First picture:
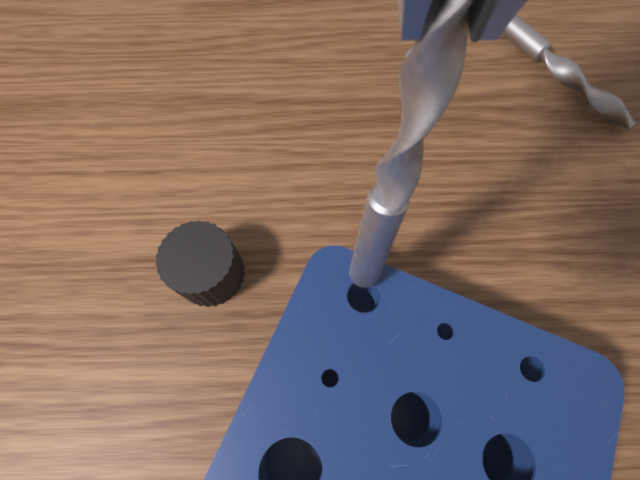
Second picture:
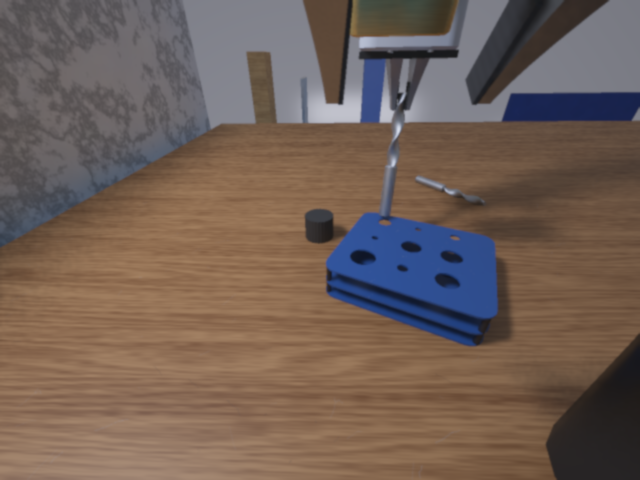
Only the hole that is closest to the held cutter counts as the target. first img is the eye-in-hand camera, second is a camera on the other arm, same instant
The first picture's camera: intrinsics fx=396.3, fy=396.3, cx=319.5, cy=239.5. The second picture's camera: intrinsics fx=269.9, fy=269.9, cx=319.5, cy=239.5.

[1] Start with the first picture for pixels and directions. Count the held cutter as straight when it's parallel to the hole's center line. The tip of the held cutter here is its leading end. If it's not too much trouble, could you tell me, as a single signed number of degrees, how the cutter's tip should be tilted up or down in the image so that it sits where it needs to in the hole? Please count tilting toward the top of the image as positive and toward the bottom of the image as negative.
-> +10°

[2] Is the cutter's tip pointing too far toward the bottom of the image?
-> Yes

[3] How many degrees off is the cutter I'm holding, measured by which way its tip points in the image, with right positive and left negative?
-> -3°

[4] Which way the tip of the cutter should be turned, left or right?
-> It should be turned to the right.

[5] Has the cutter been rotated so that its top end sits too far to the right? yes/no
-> yes

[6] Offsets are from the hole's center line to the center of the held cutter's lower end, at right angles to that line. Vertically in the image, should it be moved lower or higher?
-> Lower
